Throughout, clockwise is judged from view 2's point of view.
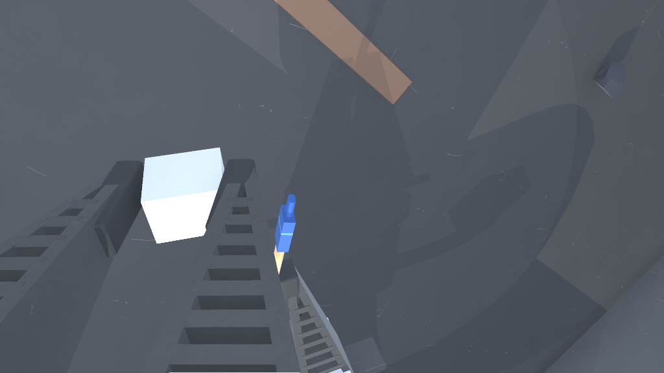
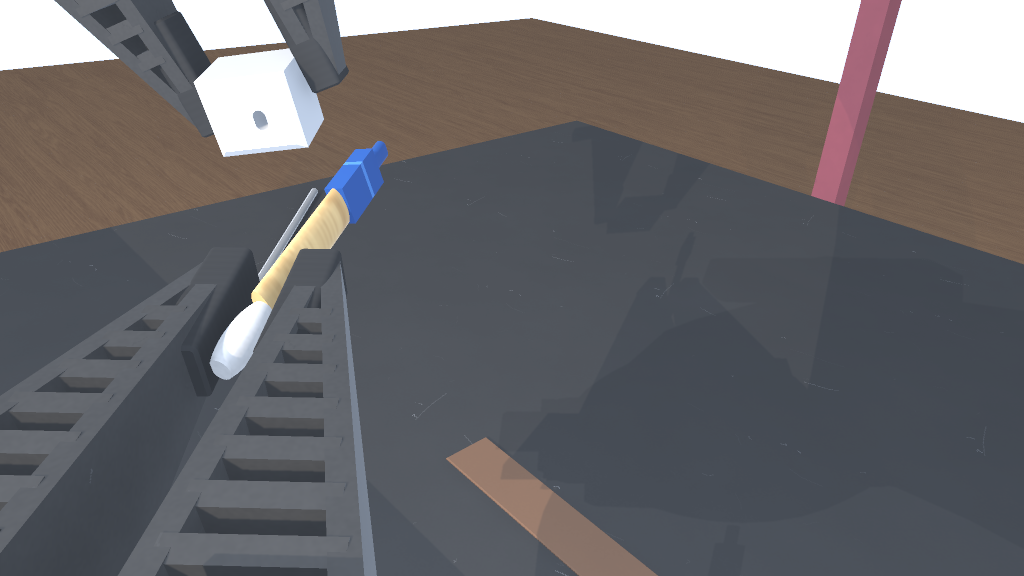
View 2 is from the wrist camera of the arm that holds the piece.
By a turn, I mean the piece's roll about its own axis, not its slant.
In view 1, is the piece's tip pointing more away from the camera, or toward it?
Toward
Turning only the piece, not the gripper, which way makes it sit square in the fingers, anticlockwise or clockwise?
Clockwise
